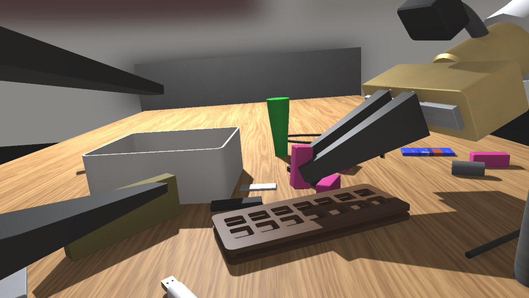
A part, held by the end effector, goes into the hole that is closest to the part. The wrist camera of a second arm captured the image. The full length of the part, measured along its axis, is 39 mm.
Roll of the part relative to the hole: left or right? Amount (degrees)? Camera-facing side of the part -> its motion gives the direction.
Unclear from this view: somewhere between 9 deg left and 19 deg right. A closer look or another angle would help.
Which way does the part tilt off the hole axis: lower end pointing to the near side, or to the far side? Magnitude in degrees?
near side, 4 deg
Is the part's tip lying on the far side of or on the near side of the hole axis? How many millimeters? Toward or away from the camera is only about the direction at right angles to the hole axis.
Can't tell exactly from this view: somewhere between 1 mm to the far side and 11 mm to the far side. I'd look again from closer, or from another side.
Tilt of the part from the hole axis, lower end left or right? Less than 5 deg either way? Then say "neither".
left
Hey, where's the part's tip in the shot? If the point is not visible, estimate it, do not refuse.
[299, 187]
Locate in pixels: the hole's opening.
[303, 205]
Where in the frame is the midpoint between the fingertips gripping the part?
[297, 171]
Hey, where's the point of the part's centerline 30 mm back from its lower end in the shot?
[301, 155]
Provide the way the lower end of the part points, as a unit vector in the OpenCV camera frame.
[-0.04, 0.98, 0.17]
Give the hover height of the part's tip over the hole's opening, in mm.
16 mm
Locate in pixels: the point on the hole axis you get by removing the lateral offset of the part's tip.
[303, 189]
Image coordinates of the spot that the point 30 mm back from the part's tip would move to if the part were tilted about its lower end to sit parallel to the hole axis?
[298, 155]
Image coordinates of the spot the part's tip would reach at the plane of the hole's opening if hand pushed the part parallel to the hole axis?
[300, 203]
